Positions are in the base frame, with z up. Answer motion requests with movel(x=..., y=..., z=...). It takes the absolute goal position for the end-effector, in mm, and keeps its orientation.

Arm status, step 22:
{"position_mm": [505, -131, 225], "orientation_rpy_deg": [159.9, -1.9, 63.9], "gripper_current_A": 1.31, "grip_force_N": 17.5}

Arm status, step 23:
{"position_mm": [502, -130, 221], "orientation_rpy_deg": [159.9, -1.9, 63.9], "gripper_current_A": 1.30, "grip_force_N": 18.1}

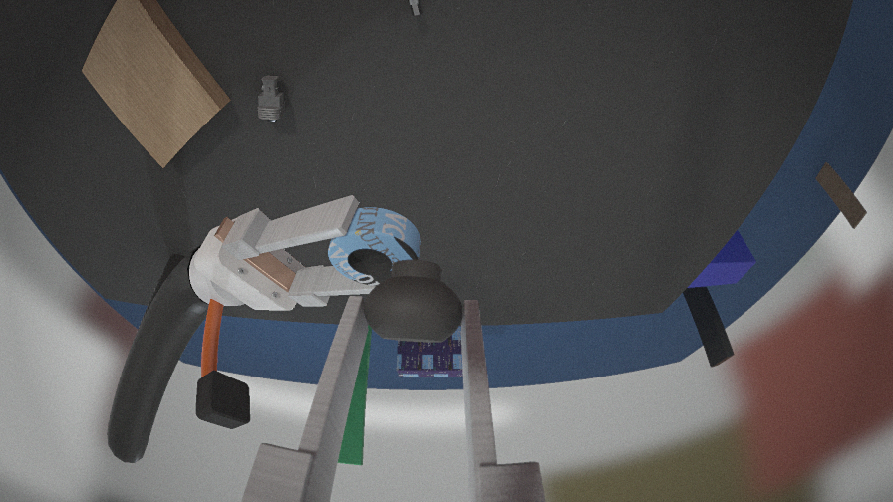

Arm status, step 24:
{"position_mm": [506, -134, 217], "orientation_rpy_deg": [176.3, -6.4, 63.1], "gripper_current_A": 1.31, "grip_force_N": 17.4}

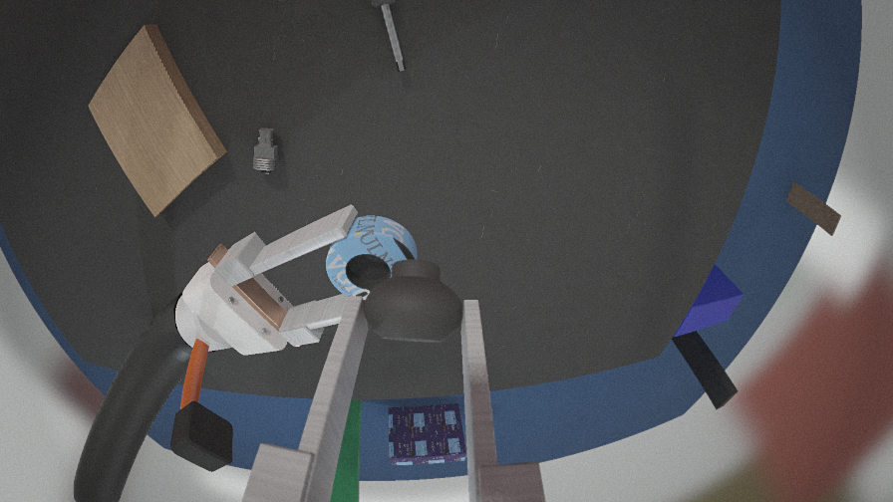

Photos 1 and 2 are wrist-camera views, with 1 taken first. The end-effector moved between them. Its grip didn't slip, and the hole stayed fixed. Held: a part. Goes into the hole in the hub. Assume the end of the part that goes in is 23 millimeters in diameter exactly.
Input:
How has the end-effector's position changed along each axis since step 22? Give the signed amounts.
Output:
[1, -3, -8]

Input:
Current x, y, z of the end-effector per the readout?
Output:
[506, -134, 217]
